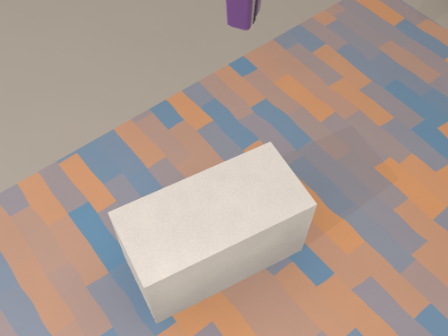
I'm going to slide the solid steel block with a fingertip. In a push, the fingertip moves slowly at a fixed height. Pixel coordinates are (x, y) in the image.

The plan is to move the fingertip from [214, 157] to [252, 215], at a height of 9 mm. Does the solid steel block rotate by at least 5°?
Yes

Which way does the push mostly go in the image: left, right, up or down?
down
